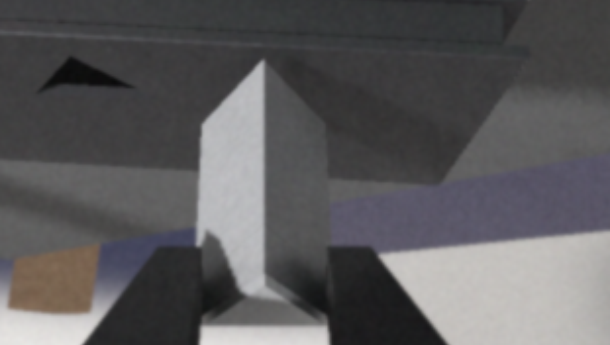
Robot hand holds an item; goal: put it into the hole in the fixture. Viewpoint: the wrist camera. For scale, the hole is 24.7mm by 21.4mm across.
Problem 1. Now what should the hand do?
Tilt the item's tail end 16° to the far side, pivoting on its leading end. Shift the item 30.1 mm left and 17.7 mm to the far side. Then slide it straight in.
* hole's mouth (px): (90, 84)
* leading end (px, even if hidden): (263, 99)
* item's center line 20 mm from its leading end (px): (264, 208)
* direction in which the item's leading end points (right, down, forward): [0.00, -0.82, 0.58]
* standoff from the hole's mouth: 5.2 mm
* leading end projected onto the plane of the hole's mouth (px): (265, 70)
